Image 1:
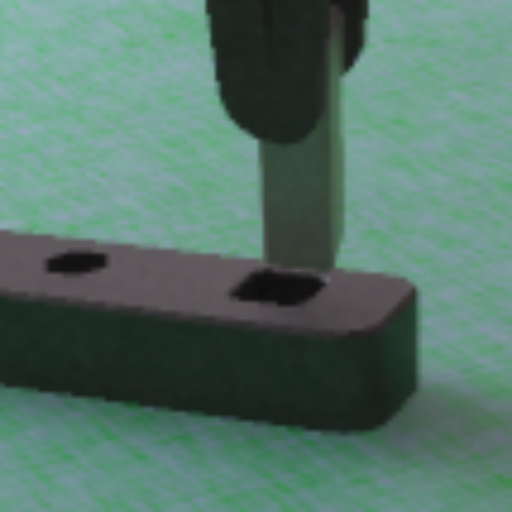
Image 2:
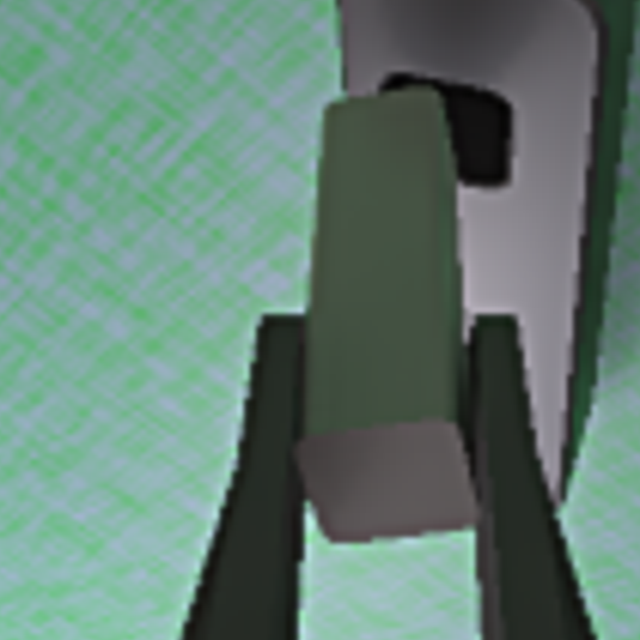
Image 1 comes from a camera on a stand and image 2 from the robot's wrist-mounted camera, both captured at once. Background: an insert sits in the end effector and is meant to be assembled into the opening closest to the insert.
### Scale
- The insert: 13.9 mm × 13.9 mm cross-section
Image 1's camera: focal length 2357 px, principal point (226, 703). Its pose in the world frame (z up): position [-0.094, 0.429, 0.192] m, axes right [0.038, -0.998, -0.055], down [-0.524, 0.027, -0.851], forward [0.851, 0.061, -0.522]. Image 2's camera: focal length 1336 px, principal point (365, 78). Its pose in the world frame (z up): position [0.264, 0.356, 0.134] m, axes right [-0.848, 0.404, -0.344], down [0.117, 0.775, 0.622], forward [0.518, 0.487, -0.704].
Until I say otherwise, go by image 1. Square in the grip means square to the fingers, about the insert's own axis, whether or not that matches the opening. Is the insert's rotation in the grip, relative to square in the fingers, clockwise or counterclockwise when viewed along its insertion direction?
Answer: Counterclockwise
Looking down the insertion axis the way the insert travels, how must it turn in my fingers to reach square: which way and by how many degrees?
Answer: Clockwise, 10 degrees
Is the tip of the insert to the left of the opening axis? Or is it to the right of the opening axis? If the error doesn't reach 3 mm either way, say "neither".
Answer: Right
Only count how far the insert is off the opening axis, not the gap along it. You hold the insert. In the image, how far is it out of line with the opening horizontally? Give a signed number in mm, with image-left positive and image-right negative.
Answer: -5 mm
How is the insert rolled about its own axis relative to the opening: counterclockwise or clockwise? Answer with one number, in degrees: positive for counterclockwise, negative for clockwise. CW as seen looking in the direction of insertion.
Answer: 10
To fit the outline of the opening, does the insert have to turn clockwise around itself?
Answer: Yes
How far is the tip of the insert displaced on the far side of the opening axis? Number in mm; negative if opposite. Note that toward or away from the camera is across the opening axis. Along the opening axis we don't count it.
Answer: 2
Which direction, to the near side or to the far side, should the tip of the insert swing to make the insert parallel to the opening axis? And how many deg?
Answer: 21° to the near side
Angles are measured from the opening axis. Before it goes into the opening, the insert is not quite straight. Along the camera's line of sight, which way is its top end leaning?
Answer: Toward the camera
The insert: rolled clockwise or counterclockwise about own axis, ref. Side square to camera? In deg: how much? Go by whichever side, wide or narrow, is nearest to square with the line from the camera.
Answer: Hard to tell from this view: probably between 18° clockwise and 14° counterclockwise. A closer look or another angle would help.
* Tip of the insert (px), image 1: (304, 244)
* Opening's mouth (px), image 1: (278, 287)
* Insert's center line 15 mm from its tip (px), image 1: (302, 184)
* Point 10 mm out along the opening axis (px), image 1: (276, 238)
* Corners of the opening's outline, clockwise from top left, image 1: (225, 297), (258, 268), (331, 277), (299, 306)
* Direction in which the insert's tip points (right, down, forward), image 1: [0.05, 0.60, 0.80]
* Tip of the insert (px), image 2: (389, 142)
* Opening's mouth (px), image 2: (446, 132)
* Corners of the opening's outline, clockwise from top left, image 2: (382, 71), (510, 97), (507, 191), (387, 165)
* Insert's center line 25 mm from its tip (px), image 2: (388, 282)
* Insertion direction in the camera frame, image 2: [0.34, -0.62, 0.70]
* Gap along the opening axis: 7 mm
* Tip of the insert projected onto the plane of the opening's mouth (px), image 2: (410, 101)
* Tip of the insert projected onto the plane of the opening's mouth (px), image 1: (306, 281)
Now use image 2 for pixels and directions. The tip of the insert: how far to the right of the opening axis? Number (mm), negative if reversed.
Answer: -6
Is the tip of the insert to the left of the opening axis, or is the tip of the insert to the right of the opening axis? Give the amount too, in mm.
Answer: 6 mm left
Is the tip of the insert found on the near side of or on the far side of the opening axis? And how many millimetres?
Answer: 2 mm to the near side
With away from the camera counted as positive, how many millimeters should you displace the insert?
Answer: 2 mm
